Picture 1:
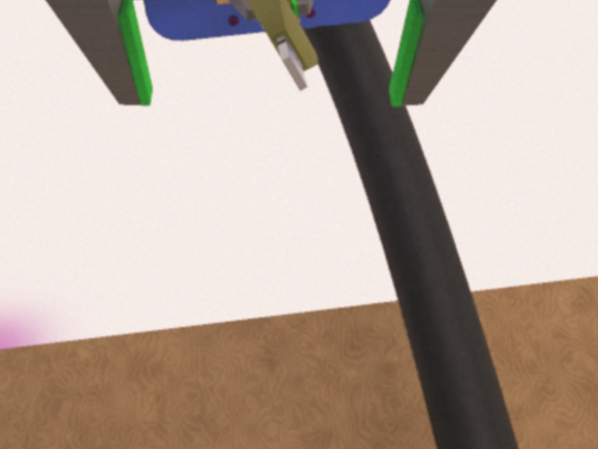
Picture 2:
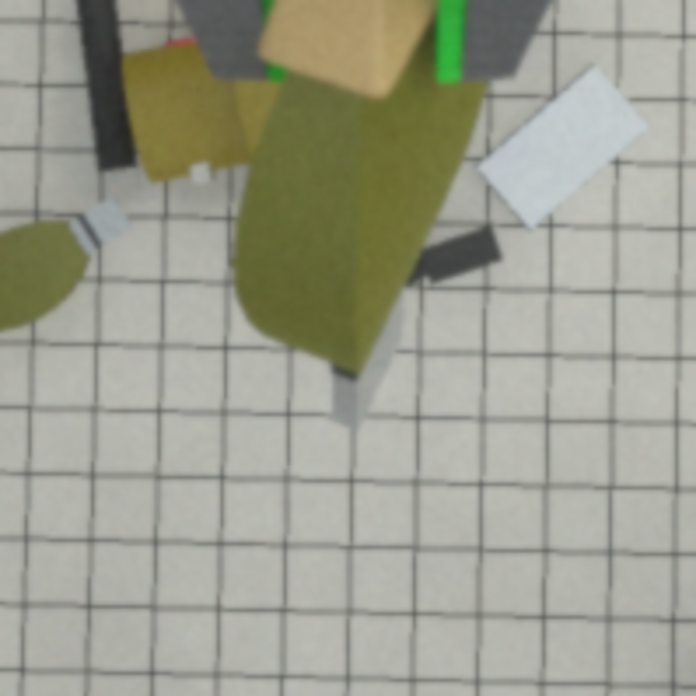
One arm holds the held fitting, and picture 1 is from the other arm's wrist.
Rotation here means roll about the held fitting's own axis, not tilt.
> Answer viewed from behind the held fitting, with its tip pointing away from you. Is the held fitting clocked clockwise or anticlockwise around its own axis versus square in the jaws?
Clockwise
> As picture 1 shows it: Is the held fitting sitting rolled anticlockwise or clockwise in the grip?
Anticlockwise
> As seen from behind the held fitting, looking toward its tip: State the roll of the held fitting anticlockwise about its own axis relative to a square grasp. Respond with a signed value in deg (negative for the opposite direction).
-24
